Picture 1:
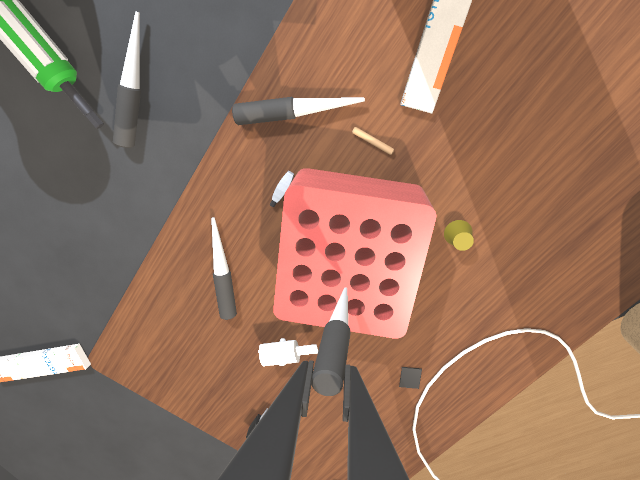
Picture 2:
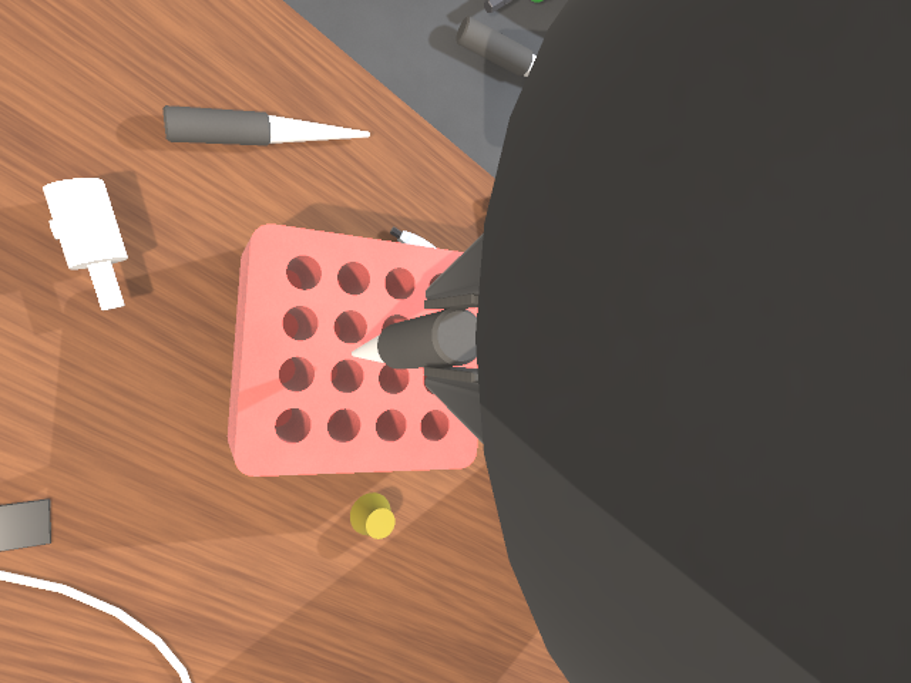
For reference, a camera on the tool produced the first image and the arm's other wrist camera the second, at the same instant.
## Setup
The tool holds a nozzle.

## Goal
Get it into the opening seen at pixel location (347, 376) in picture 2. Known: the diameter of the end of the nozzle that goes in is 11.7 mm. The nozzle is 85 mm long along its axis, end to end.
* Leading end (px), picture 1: (345, 289)
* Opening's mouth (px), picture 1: (359, 282)
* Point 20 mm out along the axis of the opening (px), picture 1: (359, 299)
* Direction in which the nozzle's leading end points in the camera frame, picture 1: [0.15, -0.34, 0.93]
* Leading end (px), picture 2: (354, 353)
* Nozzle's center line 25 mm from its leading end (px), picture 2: (376, 349)
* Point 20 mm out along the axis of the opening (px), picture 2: (361, 379)
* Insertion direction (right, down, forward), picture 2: [-0.43, 0.02, 0.90]
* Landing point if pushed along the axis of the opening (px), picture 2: (347, 352)
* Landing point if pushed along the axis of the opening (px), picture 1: (346, 281)
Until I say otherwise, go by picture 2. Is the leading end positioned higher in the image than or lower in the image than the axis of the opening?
Higher
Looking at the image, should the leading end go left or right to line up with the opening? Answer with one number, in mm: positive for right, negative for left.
-0.1
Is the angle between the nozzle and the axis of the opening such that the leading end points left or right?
Left
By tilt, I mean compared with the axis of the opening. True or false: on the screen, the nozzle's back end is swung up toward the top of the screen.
True
